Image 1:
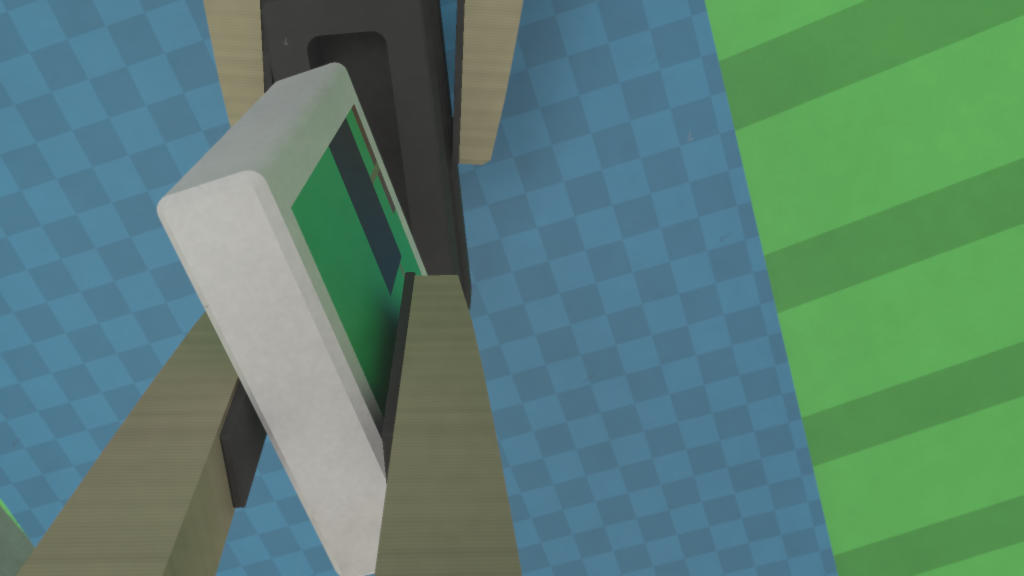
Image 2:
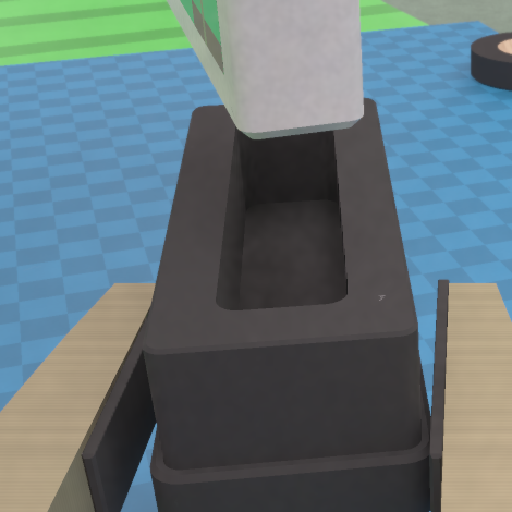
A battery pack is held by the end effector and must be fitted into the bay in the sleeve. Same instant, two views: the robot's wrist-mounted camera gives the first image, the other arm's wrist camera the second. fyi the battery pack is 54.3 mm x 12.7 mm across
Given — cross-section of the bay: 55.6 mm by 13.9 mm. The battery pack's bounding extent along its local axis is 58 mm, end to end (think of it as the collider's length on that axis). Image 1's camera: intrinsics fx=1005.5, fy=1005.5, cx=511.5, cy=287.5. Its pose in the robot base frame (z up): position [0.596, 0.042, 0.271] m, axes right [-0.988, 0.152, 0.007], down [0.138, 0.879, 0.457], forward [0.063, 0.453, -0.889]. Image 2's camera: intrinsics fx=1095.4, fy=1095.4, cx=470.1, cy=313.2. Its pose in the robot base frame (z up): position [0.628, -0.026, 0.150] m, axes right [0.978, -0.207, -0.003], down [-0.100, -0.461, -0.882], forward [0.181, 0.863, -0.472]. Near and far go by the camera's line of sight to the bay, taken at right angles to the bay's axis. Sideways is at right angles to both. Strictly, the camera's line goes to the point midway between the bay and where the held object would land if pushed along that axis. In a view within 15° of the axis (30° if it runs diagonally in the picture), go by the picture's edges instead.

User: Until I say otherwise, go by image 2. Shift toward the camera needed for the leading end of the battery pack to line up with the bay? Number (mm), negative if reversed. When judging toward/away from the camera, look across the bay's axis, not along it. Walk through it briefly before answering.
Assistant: Image 2: leading end at (250, 55), bay at (283, 195)
Image 1: leading end at (369, 223), bay at (367, 186)
Let g be the gap along the axis, d the offset away from image 2's camera, and s the offset to the right in image 2
s ≈ -2.2 mm
In image 2 it looks 16.6 mm out along the axis: 0.91 g + 0.41 d = 16.6
In image 1 it looks 5.8 mm out along the axis: 0.34 g + 0.81 d + 0.48 s = 5.8
Solving: g = 17.8 mm, d = 1.0 mm
Answer: 1.0

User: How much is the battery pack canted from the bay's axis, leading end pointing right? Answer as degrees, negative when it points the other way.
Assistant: -1

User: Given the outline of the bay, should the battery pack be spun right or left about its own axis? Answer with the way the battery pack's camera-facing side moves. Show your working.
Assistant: Across its leading end, its midline runs from (206, 60) to (293, 51)
Matched to the bay, that would run from (205, 57) to (294, 54)
So it's rolled about 13° right
Answer: left

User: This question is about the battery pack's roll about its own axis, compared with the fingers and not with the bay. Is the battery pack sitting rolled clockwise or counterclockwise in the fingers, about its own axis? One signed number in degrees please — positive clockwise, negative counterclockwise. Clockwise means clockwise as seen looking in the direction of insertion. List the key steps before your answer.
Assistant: Across its leading end, its midline runs from (206, 60) to (293, 51)
Square in the fingers, that would run from (205, 56) to (294, 55)
So it's rolled about 18° counterclockwise
Answer: -18

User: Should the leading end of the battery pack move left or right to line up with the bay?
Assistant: right

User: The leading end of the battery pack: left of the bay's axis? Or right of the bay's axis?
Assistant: left
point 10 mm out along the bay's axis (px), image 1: (360, 204)
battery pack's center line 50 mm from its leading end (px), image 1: (314, 367)
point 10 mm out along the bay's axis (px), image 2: (276, 120)
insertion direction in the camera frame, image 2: [0.00, 0.86, 0.52]
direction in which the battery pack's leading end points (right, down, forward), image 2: [-0.01, 0.86, 0.52]
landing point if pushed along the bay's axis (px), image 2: (265, 193)
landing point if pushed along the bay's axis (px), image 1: (380, 189)
